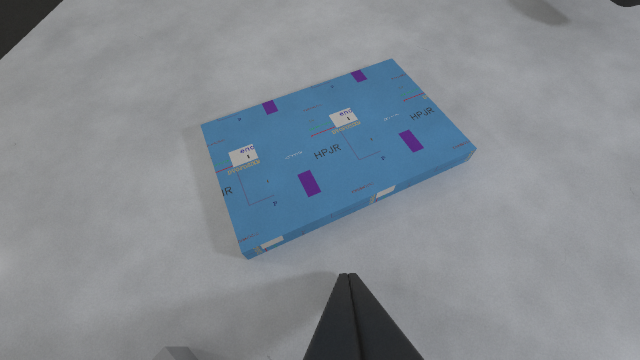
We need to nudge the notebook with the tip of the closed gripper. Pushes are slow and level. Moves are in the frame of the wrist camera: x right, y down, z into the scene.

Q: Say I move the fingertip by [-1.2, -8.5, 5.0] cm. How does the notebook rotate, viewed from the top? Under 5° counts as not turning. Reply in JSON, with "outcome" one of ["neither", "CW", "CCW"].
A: {"outcome": "CW"}

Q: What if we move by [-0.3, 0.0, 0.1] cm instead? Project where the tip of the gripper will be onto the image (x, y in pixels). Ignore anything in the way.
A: [340, 280]
